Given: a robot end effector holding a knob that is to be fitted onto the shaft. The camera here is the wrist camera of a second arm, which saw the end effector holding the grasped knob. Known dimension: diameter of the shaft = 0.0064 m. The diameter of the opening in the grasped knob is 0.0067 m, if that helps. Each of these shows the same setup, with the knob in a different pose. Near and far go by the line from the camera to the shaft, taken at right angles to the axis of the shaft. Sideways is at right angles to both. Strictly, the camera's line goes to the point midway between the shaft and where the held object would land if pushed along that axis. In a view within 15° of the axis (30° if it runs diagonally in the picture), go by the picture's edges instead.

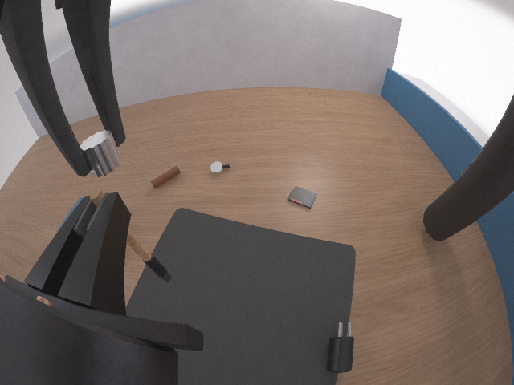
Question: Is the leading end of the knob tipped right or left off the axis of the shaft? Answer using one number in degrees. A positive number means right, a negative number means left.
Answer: -3
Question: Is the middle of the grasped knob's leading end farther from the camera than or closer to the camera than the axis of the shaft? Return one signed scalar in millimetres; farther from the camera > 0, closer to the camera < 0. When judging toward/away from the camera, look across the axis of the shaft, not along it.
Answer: +2.3
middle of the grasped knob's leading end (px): [106, 166]
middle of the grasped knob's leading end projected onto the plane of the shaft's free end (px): [112, 177]

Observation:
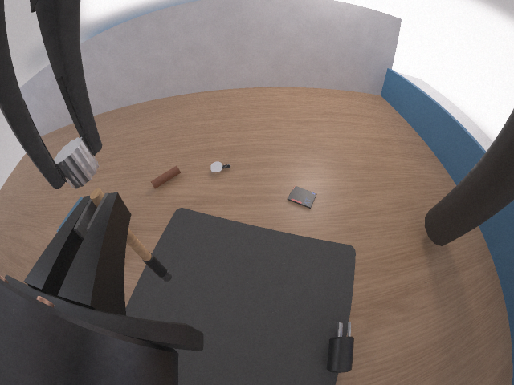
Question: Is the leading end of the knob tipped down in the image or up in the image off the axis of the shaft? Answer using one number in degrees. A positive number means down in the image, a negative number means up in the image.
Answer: -5
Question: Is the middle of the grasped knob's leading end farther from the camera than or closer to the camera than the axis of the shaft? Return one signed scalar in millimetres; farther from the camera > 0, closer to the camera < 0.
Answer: +0.9
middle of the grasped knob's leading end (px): [84, 174]
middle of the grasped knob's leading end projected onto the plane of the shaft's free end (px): [95, 191]

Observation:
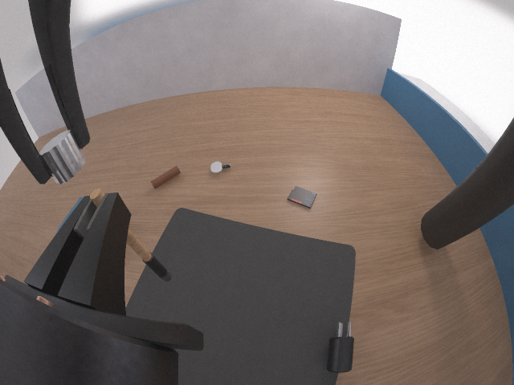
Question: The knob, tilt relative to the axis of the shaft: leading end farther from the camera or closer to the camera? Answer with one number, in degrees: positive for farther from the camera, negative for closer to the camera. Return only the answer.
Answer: 0
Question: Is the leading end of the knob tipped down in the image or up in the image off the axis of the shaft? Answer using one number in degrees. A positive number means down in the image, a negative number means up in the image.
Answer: 0
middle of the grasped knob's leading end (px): [70, 170]
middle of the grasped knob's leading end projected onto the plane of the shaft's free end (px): [90, 199]
